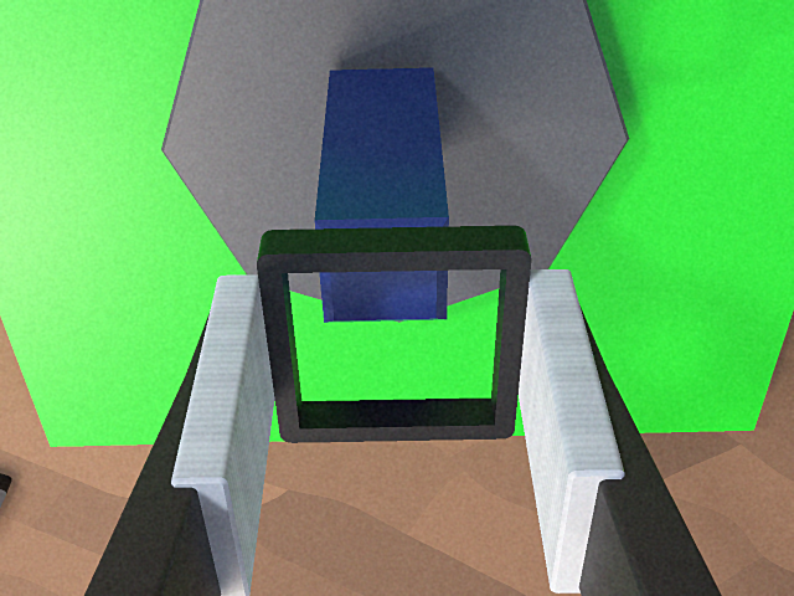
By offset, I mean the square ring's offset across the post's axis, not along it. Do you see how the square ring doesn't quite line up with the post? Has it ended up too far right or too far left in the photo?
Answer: It's ended up too far right.

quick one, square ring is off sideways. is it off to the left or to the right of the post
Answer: to the right

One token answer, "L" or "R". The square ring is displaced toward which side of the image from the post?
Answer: R

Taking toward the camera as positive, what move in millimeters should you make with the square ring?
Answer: 1.3 mm

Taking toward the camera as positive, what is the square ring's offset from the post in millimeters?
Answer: -1.3 mm
